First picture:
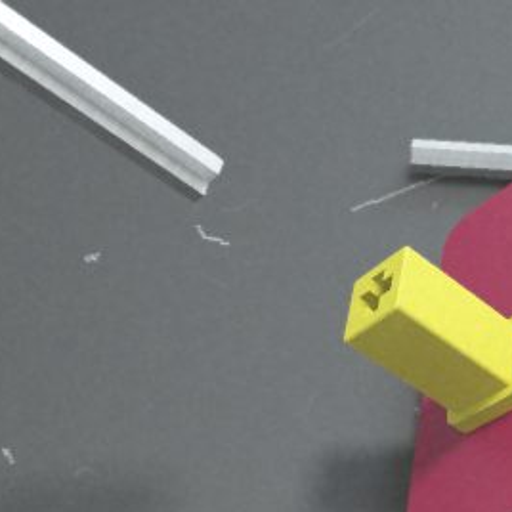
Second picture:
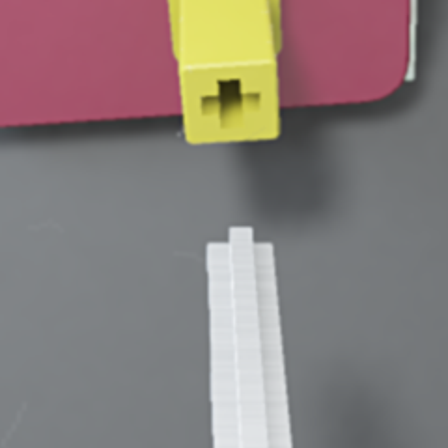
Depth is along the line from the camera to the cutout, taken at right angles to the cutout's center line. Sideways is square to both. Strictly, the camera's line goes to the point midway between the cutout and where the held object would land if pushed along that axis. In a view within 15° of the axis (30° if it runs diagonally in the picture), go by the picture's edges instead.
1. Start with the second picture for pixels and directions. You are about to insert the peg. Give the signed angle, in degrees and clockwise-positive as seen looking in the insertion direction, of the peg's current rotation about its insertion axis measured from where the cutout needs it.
+5°

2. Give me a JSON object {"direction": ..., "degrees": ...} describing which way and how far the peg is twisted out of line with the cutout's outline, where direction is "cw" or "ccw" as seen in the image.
{"direction": "cw", "degrees": 5}
